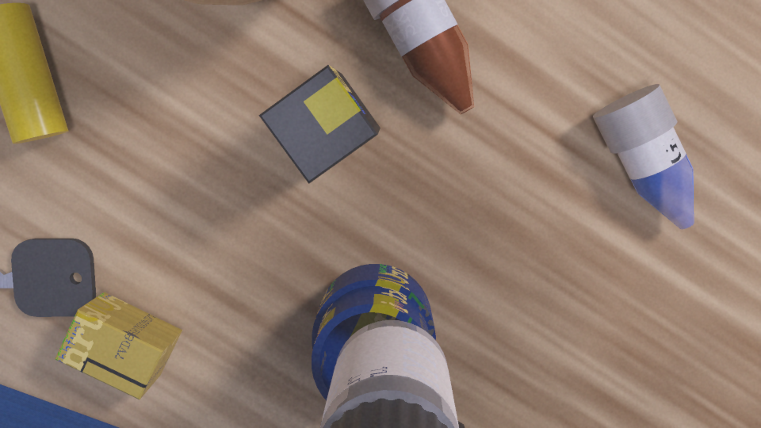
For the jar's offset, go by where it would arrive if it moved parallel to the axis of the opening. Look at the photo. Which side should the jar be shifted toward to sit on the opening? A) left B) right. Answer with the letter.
A
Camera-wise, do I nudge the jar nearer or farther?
farther
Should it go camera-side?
No.
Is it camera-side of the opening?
Yes.
